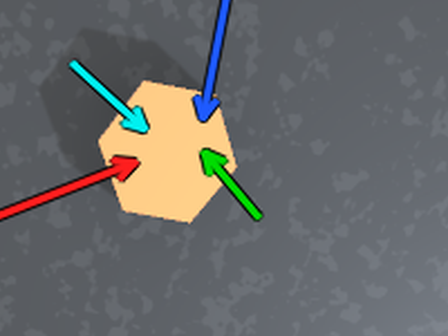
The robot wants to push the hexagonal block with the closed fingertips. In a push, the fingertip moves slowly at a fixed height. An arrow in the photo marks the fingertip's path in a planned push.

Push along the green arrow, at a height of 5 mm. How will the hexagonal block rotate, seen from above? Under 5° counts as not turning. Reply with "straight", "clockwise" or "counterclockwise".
counterclockwise
